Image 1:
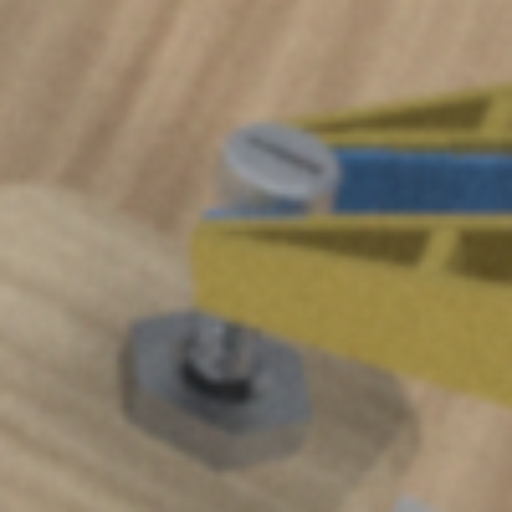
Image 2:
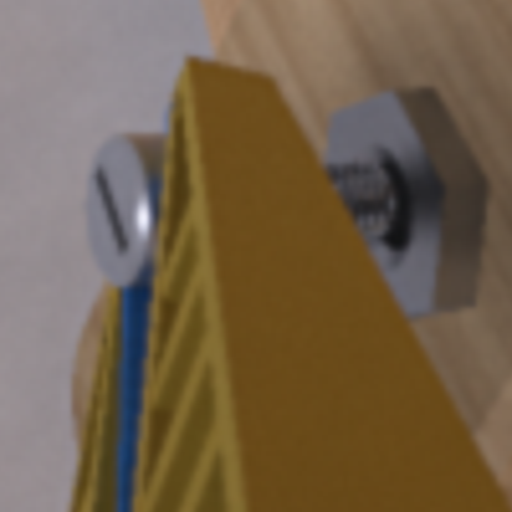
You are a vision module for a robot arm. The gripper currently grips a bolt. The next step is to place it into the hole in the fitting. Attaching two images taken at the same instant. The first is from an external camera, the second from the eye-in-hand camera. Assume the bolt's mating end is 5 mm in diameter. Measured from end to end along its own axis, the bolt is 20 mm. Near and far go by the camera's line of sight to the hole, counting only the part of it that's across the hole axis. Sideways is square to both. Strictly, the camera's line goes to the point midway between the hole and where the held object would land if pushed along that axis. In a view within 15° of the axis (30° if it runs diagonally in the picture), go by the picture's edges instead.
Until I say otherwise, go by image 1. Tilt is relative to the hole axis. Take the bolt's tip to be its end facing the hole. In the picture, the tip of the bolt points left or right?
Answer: right

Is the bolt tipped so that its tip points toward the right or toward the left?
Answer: Its tip points toward the right.
